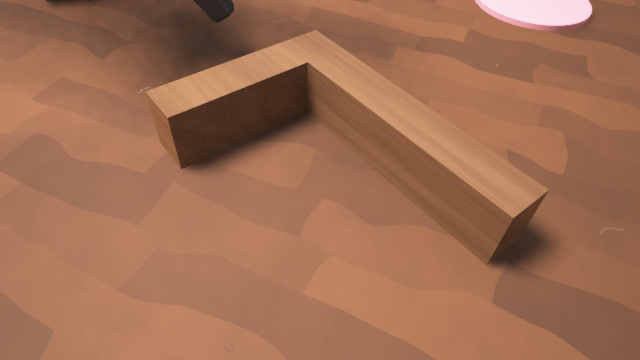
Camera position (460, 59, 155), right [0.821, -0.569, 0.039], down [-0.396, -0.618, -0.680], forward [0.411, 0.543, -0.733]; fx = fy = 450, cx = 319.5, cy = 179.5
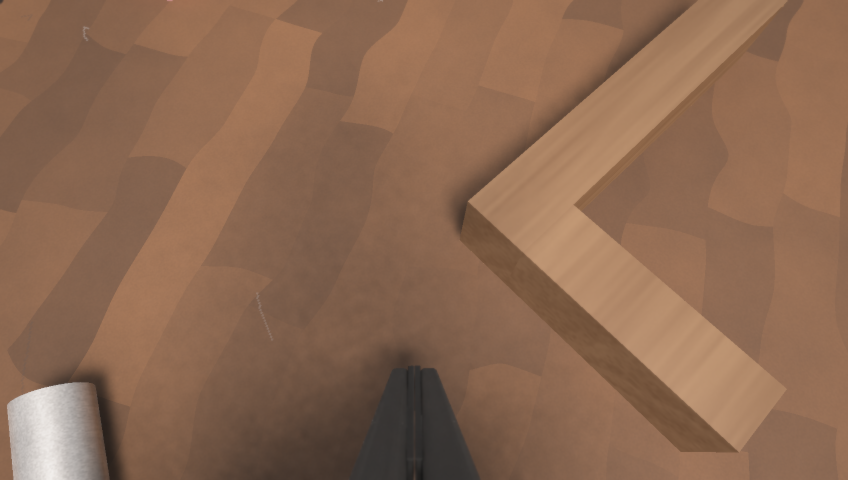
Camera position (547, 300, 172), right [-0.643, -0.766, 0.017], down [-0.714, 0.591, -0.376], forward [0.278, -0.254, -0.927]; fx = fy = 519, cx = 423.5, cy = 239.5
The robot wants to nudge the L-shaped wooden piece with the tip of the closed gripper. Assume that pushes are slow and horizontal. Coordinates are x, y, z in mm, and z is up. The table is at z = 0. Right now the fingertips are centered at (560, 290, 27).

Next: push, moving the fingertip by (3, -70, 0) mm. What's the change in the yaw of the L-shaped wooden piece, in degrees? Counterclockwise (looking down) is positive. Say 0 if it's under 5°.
0

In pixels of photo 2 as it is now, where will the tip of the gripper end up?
(582, 225)

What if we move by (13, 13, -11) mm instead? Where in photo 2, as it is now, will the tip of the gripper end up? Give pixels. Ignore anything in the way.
(351, 384)

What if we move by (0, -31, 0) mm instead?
(497, 313)
